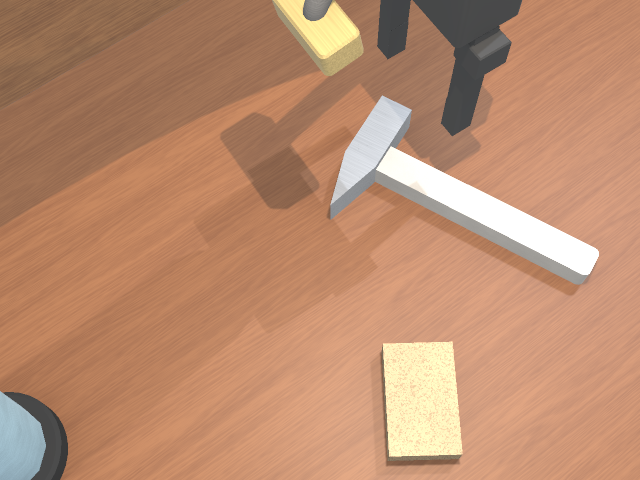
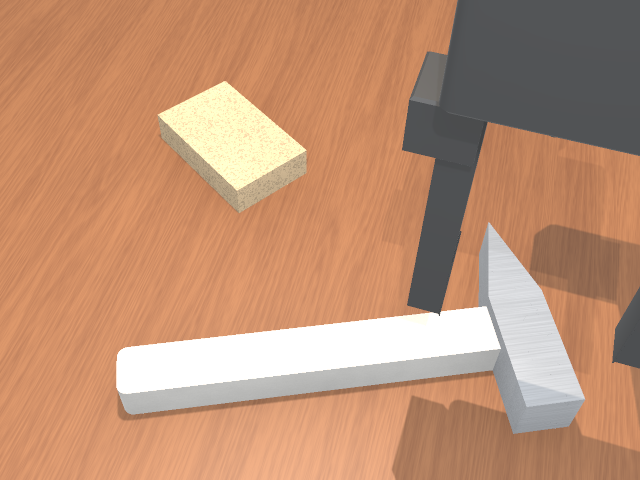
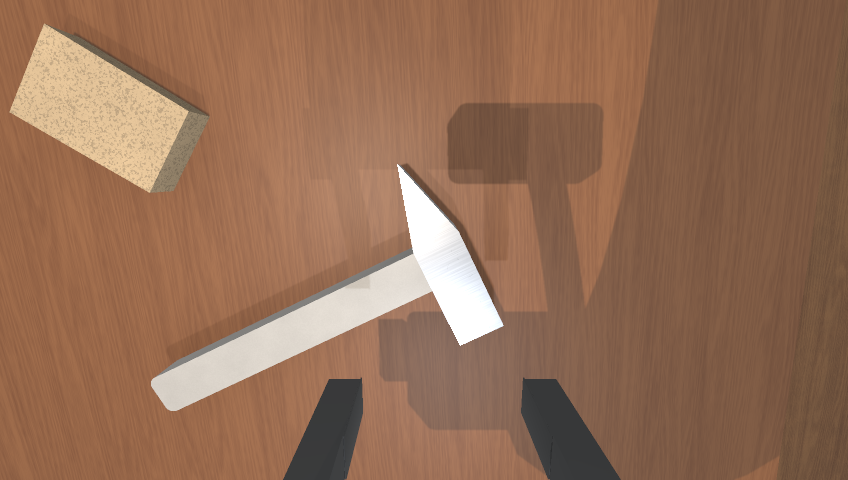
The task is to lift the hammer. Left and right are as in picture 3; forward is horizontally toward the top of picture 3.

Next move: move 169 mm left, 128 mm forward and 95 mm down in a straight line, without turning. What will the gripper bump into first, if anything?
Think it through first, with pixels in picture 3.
Path of the gripper's tip: (442, 395) to (171, 124)
Height above the table: 87 mm to -8 mm
After 163 mm, a finger hits the box at (147, 172).
Answer: The box
